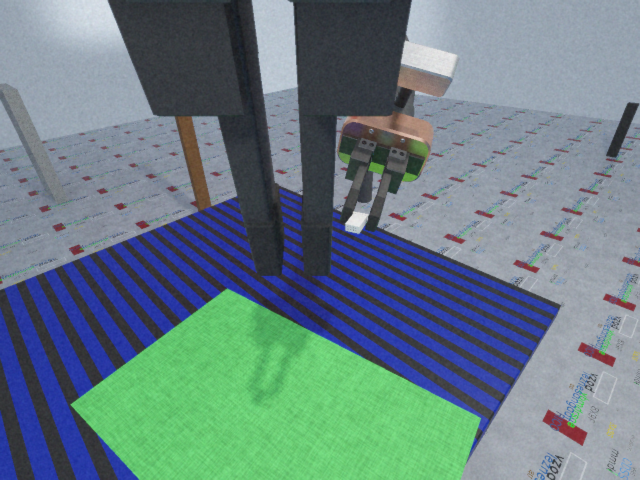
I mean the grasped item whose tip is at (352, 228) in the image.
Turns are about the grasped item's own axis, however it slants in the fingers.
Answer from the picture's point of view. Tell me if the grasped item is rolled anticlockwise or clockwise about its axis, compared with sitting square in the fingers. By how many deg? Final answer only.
15.3 degrees anticlockwise

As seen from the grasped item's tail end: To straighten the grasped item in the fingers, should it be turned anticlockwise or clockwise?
Anticlockwise
